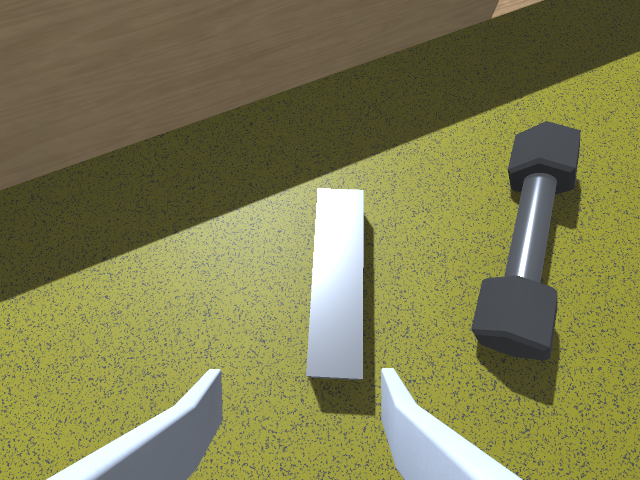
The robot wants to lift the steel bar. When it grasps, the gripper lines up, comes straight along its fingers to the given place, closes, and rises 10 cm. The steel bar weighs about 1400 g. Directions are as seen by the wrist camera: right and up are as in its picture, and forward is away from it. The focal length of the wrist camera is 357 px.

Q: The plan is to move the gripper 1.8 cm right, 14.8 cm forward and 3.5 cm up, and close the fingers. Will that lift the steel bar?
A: Yes.
